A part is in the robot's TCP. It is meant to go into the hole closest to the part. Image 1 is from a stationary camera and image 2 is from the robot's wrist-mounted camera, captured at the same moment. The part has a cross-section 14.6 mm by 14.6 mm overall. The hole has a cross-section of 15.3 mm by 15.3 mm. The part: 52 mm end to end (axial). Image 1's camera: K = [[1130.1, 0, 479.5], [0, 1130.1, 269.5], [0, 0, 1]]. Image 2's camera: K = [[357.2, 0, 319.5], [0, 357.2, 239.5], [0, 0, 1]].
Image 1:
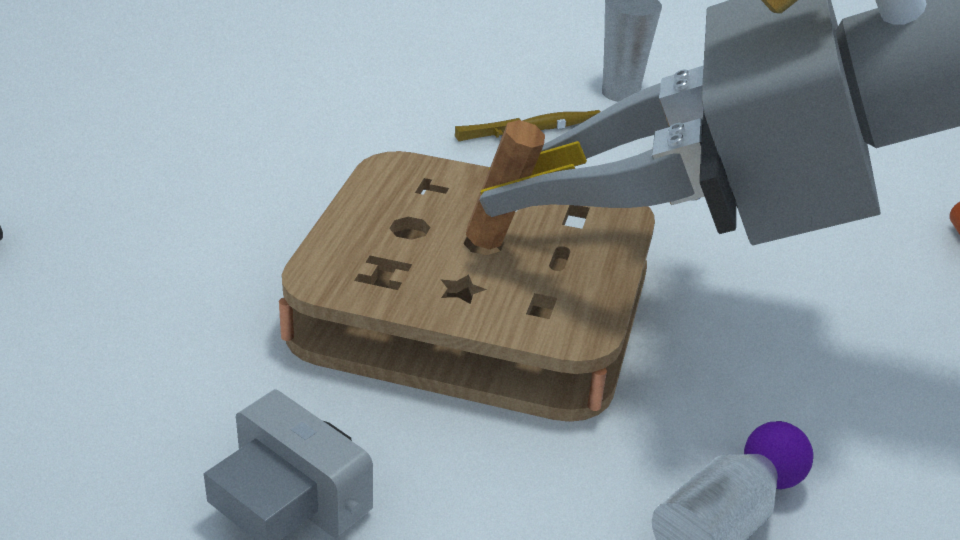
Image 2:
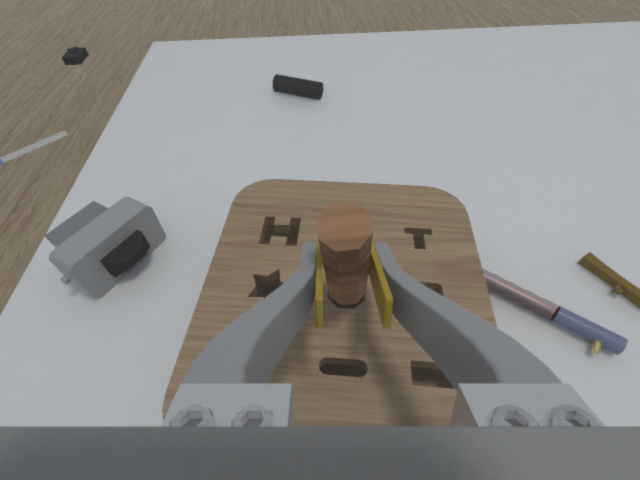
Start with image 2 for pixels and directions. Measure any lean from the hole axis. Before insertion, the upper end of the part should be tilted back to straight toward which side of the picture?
Right

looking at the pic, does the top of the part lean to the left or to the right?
left

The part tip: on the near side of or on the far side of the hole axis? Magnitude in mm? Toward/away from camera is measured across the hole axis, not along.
far side, 0.1 mm

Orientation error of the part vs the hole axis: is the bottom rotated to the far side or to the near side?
far side

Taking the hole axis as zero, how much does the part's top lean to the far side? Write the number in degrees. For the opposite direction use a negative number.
-15
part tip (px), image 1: (484,235)
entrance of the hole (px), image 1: (483,243)
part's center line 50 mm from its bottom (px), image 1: (524,137)
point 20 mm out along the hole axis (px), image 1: (486,200)
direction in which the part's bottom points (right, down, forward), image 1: [-0.29, 0.70, 0.66]
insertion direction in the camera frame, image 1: [-0.05, 0.80, 0.59]
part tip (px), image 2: (346,286)
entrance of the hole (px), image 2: (346,291)
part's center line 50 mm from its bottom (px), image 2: (344,228)
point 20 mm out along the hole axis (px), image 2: (348,261)
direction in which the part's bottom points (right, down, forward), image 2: [0.08, 0.43, 0.90]
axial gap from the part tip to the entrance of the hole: 3.6 mm
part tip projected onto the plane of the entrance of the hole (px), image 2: (346,291)
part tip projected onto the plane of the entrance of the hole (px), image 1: (483,242)
